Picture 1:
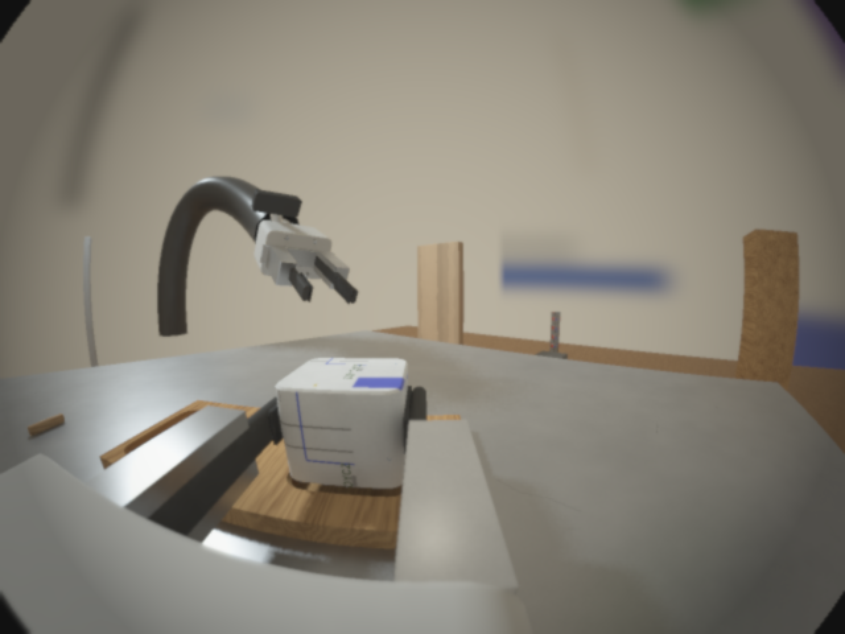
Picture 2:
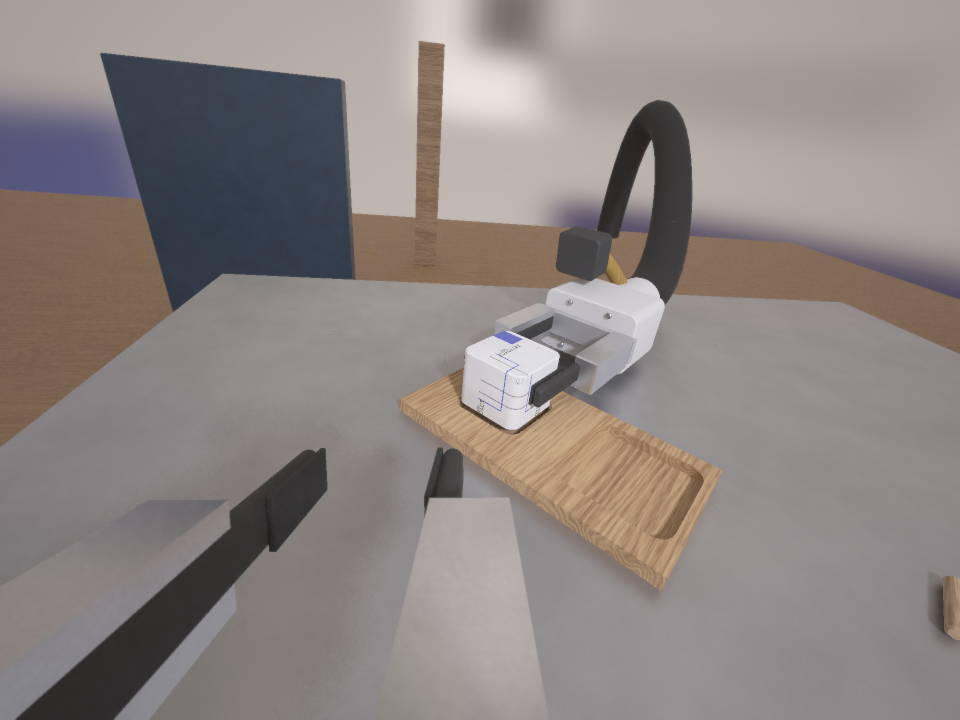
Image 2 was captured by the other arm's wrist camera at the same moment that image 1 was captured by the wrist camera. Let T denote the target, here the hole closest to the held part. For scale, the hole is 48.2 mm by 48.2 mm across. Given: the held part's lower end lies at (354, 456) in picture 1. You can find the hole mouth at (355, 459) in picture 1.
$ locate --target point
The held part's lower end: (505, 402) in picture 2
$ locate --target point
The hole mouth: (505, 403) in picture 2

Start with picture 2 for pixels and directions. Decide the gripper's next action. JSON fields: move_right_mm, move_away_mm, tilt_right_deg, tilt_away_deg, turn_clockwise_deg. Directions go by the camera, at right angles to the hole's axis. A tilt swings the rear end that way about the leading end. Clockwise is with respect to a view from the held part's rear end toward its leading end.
{"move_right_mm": -0.2, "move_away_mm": 0.4, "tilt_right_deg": 0, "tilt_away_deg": 0, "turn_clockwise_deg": 0}

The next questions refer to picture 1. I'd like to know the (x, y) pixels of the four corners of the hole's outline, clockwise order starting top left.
(319, 432), (412, 435), (408, 494), (284, 484)

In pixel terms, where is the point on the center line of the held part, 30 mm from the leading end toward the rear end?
(348, 393)

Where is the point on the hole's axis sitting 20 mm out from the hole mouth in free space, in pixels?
(351, 419)

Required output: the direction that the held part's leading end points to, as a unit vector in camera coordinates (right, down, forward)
[0.01, 0.99, 0.11]

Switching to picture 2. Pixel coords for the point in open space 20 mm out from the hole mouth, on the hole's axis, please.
(508, 378)

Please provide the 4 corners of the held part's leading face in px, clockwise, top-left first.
(458, 400), (500, 377), (551, 403), (512, 432)

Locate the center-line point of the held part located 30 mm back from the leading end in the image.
(511, 364)

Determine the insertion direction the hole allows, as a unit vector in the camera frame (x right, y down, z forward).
[-0.09, 0.87, 0.48]

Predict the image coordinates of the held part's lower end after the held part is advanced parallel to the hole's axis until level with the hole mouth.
(505, 403)

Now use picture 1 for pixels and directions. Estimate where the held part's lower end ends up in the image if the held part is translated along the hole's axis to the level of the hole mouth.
(354, 459)
